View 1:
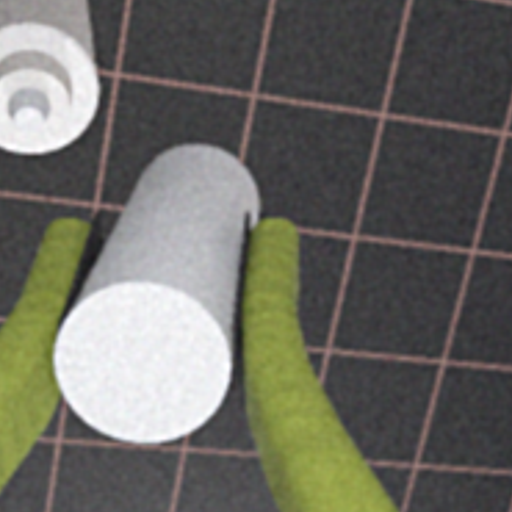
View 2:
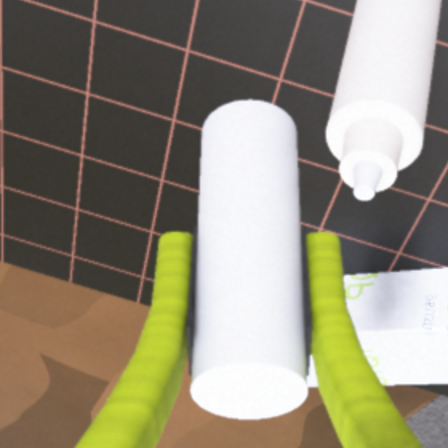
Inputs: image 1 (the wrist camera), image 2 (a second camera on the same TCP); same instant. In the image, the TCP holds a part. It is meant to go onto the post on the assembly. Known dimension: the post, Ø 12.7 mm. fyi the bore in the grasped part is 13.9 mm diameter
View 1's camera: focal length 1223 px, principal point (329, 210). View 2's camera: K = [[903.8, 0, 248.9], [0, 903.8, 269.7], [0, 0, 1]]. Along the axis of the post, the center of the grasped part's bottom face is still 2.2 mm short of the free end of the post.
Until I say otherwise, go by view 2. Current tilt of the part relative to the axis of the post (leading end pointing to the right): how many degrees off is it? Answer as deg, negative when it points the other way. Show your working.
Leading end at (249, 134)
50 mm back along its center line: (249, 365)
If it were straight, that would be at (181, 348)
The difference has a component of 69.1 px to the right
At about 6.45 px/mm, that's 69.1 / 6.45 = 10.7 mm
Its back end leans asin(10.7 / 50) = 12° that way, so its leading end points to the left
So: -12
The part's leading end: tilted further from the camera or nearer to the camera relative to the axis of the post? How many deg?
2° nearer
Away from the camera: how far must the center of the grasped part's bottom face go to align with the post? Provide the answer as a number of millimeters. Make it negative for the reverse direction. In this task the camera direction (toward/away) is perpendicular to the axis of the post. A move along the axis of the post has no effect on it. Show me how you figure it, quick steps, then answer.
View 2: leading end at (249, 134), post at (363, 193)
View 1: leading end at (197, 203), post at (28, 120)
Let g be the gap along the axis, d the offset away from view 2's camera, and s the offset to the right in view 2
s ≈ -24.2 mm
In view 2 it looks -7.3 mm out along the axis: 0.71 g + 0.7 d + 0.07 s = -7.3
In view 1 it looks 10.3 mm out along the axis: 0.29 g - 0.96 d + 0.01 s = 10.3
Solving: g = 2.3 mm, d = -10.3 mm
So: 10.3
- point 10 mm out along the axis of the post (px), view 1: (27, 143)
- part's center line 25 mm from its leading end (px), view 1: (176, 263)
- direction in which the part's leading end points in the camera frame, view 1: [0.00, -0.31, 0.95]
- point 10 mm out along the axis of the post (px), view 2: (357, 229)
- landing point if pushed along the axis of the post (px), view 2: (251, 126)
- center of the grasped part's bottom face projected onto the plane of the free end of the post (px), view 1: (195, 197)
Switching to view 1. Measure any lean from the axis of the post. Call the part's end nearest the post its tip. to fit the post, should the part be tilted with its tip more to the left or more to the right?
left
